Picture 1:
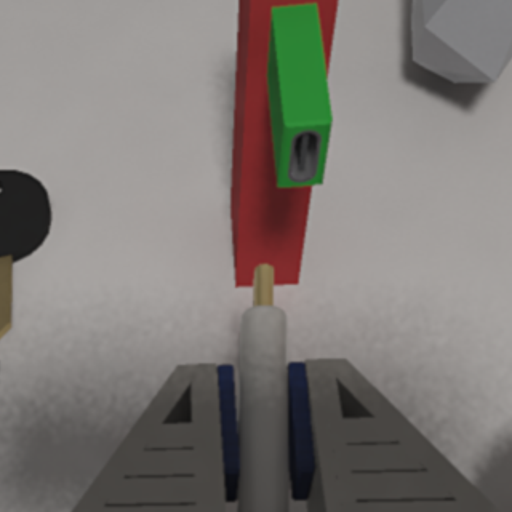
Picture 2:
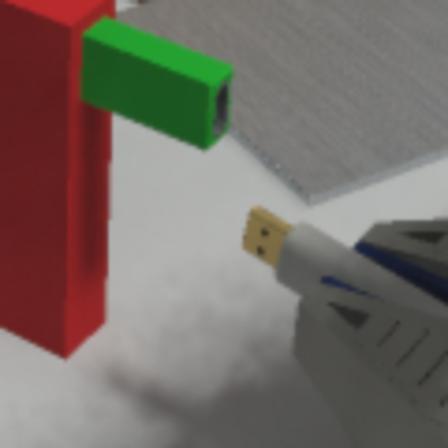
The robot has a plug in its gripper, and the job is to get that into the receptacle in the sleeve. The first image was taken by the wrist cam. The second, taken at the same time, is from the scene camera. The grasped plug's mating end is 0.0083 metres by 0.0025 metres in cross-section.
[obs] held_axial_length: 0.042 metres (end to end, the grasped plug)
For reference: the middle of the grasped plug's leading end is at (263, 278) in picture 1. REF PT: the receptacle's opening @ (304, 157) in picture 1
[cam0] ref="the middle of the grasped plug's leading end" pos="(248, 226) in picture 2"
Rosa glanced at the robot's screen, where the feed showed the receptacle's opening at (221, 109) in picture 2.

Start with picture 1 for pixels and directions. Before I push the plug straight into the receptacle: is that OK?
No. Swing the plug's back end 4.3 degrees to the right and 6.4 degrees nearer to the camera, pivoting on its tip. Move the plug 6.9 mm to the right and 13.3 mm nearer to the camera. Then guide it straight in.
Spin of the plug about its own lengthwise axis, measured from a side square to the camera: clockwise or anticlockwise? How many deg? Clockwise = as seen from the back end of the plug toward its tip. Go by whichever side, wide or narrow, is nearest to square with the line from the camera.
3.3 degrees clockwise
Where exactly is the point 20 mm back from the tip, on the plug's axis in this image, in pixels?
(262, 409)
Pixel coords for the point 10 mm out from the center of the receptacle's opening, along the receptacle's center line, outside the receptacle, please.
(311, 215)
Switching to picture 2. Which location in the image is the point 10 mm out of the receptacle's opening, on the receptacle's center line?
(281, 133)
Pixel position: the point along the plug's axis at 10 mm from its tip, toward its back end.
(306, 261)
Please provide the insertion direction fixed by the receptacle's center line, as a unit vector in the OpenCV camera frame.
[-0.77, -0.36, 0.52]
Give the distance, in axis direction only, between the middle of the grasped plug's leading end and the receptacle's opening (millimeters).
8.8
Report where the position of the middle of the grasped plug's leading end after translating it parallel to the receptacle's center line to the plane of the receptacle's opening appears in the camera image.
(196, 203)
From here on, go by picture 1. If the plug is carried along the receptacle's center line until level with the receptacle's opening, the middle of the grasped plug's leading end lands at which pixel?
(258, 230)
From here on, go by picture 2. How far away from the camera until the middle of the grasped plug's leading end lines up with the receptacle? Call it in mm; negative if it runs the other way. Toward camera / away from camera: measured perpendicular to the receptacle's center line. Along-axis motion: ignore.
-5.3
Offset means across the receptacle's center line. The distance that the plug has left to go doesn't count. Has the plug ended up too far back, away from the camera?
Yes
